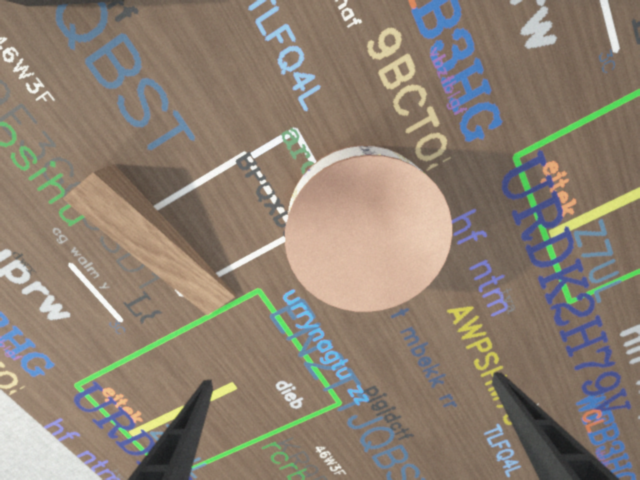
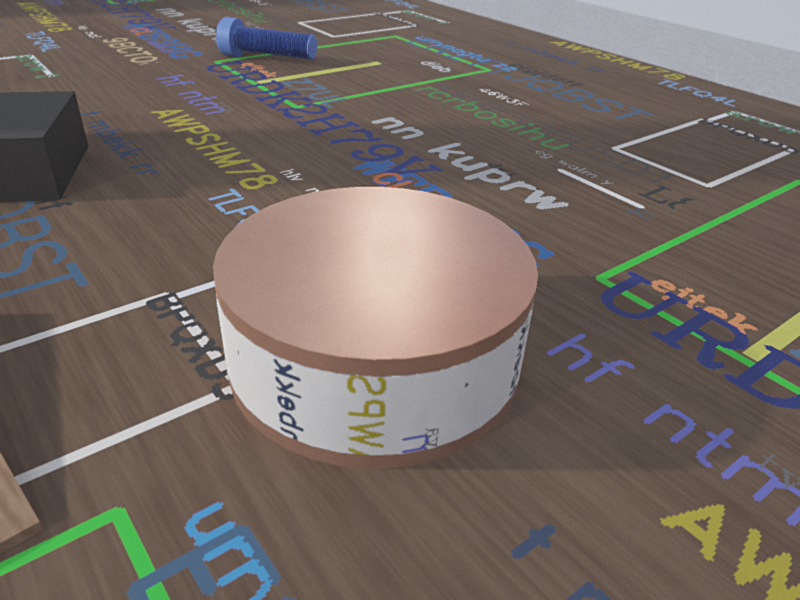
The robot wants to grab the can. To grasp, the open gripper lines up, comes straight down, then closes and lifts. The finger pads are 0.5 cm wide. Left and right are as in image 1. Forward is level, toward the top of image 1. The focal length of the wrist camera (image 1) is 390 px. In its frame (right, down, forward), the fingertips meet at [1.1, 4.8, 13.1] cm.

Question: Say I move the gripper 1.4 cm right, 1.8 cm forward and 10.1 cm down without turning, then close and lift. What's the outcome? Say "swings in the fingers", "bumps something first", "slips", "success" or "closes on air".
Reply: success

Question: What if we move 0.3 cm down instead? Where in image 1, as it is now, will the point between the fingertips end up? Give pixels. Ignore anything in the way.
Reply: [351, 375]

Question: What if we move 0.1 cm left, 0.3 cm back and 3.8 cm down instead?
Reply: [341, 325]
